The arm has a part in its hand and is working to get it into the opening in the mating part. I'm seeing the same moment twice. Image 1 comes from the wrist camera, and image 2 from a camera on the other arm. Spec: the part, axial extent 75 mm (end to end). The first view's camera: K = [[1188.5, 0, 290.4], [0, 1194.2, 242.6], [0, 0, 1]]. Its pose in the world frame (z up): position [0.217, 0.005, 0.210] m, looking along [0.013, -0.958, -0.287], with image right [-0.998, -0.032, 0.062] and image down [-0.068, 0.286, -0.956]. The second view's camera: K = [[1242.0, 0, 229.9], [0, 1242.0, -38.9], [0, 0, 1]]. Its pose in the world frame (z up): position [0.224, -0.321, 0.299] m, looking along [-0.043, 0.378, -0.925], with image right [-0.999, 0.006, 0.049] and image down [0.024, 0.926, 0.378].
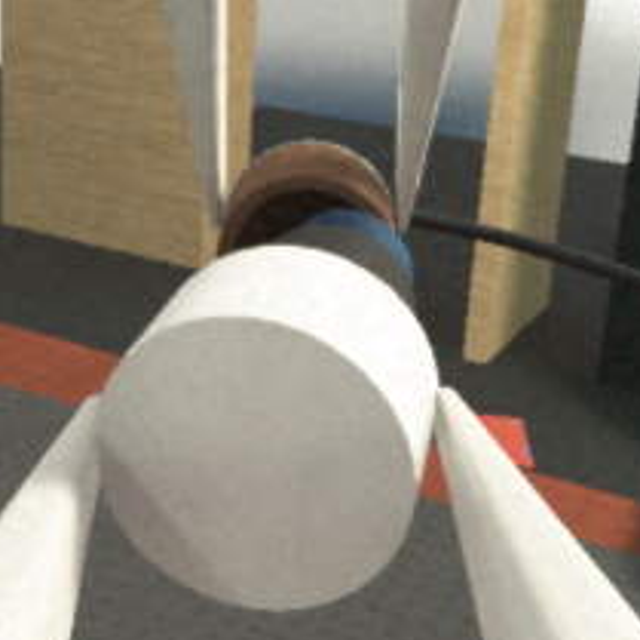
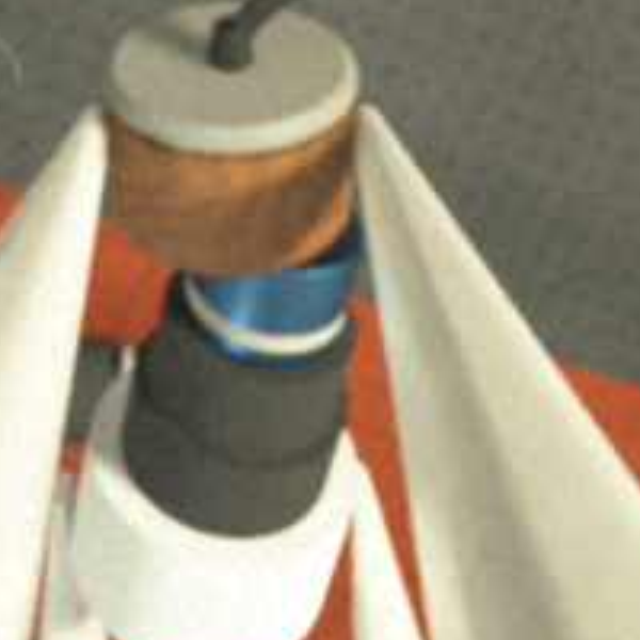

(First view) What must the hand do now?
Swing the part's rear end 10.9° to the right, pivoting on its leading end. Shift the part 8 mm to the left. Then slide it straight in.
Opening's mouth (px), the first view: (306,261)
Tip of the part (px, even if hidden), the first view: (348,269)
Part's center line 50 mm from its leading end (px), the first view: (290,386)
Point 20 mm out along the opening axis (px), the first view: (304,304)
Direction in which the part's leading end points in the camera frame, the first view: [0.23, -0.34, 0.91]
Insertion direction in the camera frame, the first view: [0.04, -0.37, 0.93]
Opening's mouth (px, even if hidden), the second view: (230,196)
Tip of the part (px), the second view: (285,217)
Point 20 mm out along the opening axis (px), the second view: (230,297)
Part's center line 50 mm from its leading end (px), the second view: (224,451)
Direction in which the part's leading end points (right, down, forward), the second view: [0.19, -0.88, -0.43]
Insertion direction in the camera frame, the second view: [0.00, -0.89, -0.46]
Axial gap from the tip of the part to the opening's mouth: 4 mm
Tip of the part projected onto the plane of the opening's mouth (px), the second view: (285,197)
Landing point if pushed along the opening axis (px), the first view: (348,261)
